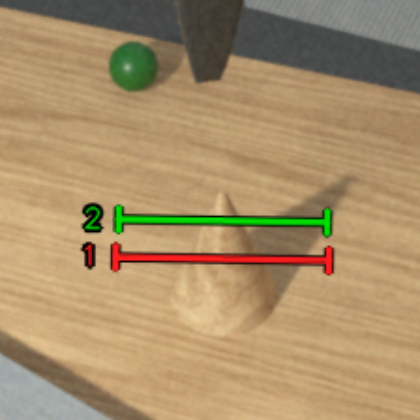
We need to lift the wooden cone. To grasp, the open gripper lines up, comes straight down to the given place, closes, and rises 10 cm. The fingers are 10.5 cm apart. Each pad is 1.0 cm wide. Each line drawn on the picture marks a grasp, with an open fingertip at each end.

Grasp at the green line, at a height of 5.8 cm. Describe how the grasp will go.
It's held firmly, and lifts cleanly.
